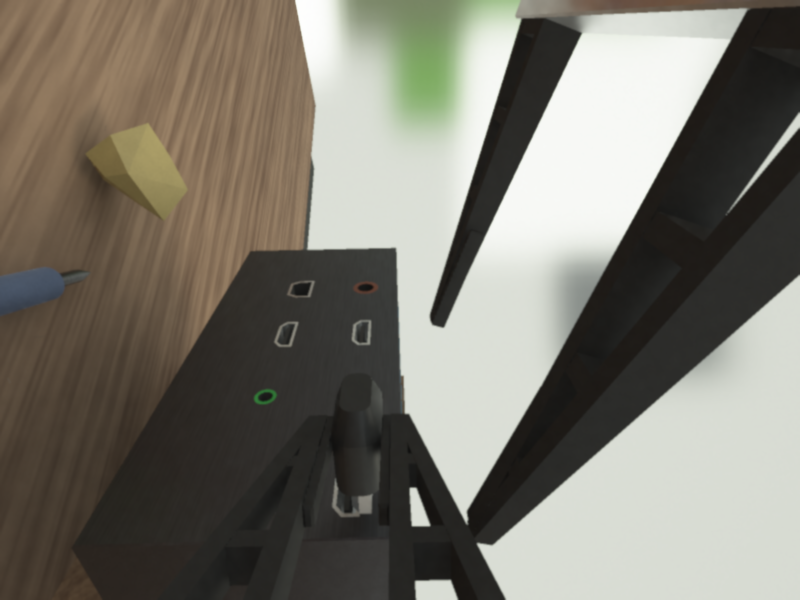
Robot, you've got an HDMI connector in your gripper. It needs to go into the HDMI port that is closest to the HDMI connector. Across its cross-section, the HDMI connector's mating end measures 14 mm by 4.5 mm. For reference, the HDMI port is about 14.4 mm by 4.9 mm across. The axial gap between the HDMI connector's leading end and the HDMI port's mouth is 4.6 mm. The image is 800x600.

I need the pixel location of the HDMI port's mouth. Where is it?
(347, 488)
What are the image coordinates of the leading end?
(363, 488)
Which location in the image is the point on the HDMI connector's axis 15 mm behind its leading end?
(359, 442)
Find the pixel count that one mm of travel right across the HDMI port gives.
4.0
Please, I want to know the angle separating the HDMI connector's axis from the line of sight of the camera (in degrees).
40
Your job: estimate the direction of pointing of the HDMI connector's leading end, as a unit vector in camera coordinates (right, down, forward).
[0.01, 0.87, 0.49]
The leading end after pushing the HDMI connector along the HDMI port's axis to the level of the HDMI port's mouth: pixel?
(364, 501)
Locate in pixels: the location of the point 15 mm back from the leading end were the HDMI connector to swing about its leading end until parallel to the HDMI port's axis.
(359, 444)
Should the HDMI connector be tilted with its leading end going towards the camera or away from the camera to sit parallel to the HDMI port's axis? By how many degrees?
1 deg away
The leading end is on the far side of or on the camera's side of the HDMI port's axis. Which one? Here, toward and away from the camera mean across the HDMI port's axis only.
camera's side
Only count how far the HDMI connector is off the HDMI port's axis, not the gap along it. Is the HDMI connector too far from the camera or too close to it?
Too close to the camera, by 4.4 mm.
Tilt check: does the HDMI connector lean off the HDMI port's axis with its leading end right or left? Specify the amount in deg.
0 deg
